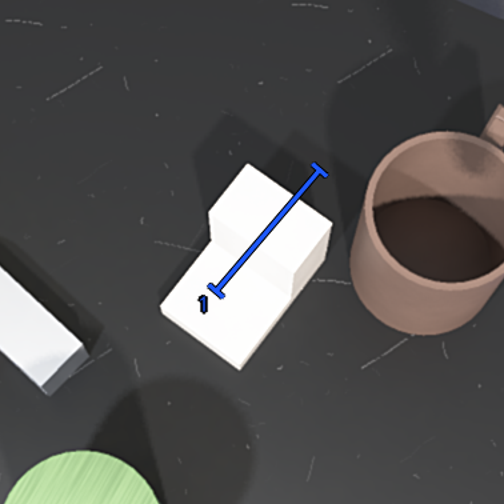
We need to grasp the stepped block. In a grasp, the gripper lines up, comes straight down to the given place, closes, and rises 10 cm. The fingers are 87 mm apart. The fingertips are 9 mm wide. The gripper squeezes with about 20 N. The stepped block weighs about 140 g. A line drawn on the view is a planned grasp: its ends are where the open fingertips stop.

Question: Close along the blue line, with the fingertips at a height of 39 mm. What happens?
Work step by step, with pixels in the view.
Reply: Open fingertips: (216, 291) and (319, 170)
Way in: clear.
The fingers overlap it by 26 mm from their tips.
Width at the pads: 32 mm
Once gripped, the pads press on it head-on.
Weight: about 140 g
Center of mass: (258, 254), 11 mm horizontally from the middle of where it's gripped
The pads can hold that.
Answer: It's held firmly, and lifts cleanly.
